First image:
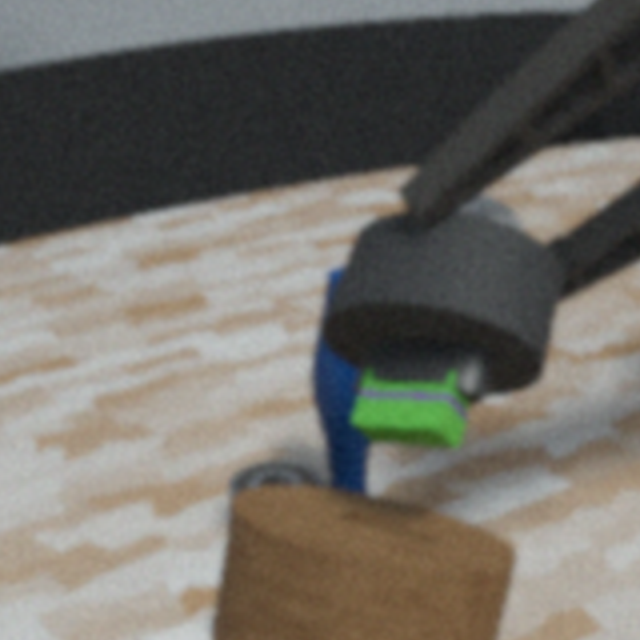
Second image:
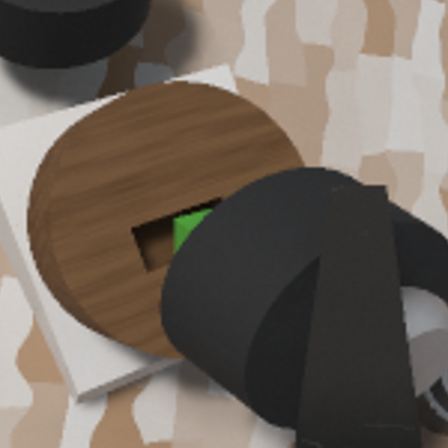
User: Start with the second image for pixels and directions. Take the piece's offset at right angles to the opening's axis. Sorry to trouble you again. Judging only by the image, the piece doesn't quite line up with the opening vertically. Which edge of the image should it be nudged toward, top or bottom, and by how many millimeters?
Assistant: Bottom, 1.0 mm

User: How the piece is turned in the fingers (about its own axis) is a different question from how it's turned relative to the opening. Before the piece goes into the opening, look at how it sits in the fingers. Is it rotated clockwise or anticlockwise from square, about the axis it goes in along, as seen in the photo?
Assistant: It's rotated clockwise from square.

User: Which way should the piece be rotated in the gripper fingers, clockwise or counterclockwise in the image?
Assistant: Counterclockwise

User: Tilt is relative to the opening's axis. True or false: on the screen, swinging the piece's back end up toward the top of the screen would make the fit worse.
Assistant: False

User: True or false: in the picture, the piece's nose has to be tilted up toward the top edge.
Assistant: False

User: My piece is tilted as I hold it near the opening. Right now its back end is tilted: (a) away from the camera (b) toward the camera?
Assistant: a

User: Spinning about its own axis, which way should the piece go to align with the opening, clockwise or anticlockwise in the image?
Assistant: It should go anticlockwise.

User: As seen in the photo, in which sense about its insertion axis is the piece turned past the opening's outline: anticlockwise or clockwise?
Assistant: clockwise

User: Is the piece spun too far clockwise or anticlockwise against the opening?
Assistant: clockwise
